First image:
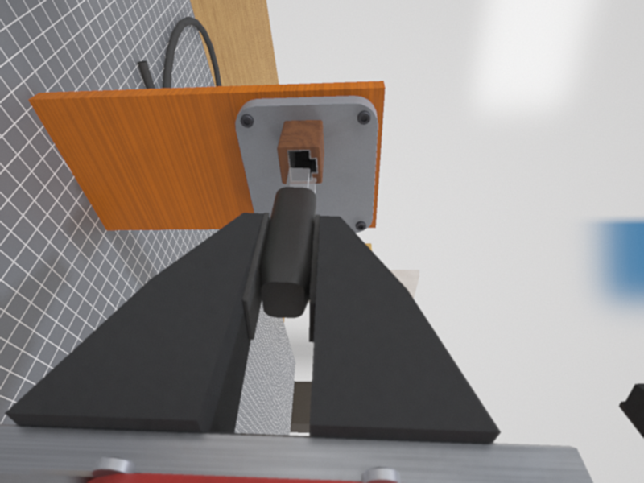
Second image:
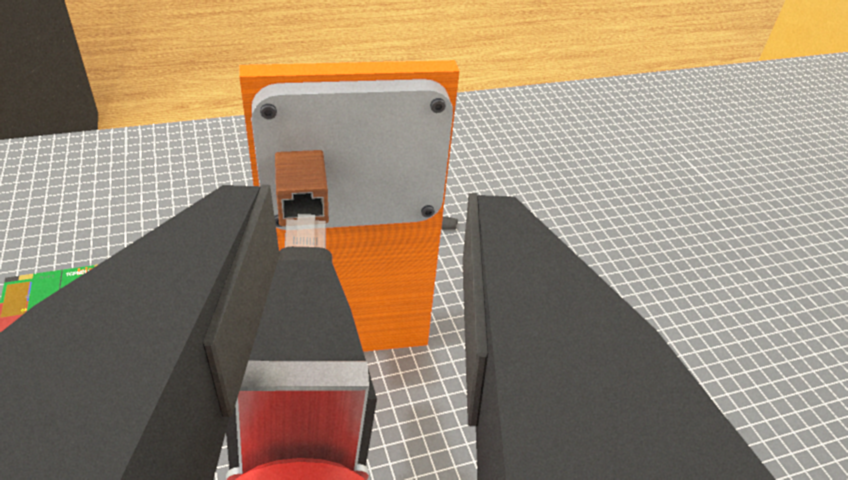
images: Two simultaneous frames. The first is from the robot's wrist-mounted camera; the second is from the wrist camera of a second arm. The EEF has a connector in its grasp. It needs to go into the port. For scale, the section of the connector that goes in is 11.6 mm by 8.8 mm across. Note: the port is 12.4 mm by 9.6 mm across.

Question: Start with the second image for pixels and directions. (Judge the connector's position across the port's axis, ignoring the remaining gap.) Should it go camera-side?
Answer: No.

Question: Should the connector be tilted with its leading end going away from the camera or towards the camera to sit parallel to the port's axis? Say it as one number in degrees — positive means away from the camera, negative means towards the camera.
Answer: -1.4

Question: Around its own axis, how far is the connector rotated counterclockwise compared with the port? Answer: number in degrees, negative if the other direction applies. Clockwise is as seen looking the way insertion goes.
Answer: -4.5

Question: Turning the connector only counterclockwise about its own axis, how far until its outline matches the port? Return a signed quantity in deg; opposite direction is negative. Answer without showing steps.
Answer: 4.5
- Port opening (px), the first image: [300, 166]
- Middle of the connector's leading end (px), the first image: [299, 183]
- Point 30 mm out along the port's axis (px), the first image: [291, 219]
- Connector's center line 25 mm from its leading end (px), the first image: [293, 227]
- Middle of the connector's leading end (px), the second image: [305, 228]
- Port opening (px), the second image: [303, 207]
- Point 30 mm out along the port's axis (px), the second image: [308, 274]
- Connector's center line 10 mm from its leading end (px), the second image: [305, 249]
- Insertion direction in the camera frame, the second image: [-0.18, -0.67, 0.72]
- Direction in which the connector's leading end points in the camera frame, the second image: [-0.11, -0.66, 0.74]
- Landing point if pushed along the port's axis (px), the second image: [304, 206]
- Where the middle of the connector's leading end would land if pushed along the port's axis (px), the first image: [302, 166]
